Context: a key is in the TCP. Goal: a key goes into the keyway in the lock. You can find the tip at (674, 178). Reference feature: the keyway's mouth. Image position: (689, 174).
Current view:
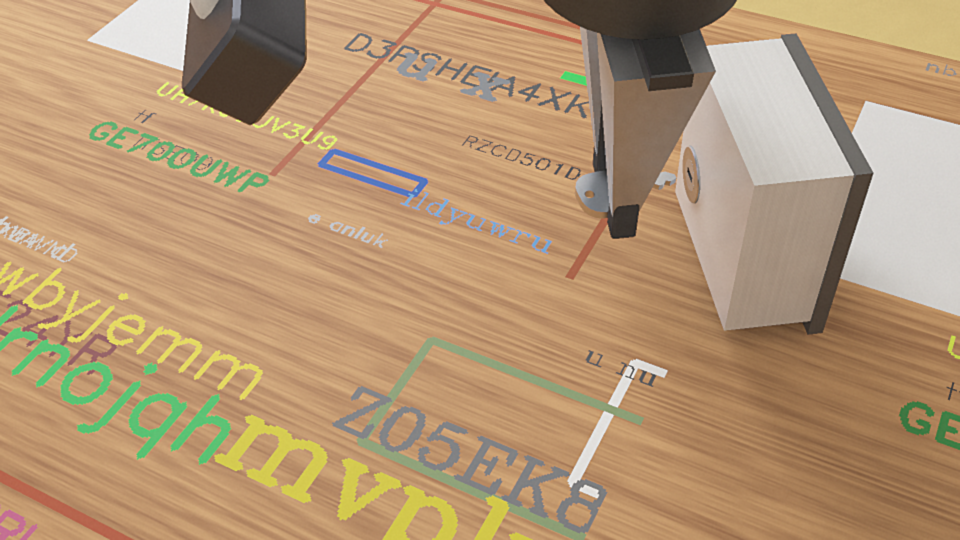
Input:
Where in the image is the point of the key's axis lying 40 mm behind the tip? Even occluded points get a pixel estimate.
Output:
(582, 199)
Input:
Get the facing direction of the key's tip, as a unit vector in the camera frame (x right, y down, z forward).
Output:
[0.95, -0.22, 0.24]
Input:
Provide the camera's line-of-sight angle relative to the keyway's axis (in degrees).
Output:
75.5 deg
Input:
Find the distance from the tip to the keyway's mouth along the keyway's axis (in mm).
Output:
5.9 mm
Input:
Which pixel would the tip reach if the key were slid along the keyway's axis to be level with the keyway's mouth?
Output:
(689, 176)
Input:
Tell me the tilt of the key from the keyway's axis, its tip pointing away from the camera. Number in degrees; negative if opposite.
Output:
11.6
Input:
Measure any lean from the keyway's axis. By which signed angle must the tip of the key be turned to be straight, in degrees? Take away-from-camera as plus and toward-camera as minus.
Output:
-11.6°
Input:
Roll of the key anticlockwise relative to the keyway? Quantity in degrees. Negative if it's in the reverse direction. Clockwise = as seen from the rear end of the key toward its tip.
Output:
-4.5
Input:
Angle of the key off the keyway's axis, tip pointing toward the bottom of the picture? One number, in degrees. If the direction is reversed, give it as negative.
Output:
-6.1
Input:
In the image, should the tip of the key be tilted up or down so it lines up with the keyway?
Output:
down
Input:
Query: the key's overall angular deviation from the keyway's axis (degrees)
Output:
13.1 deg
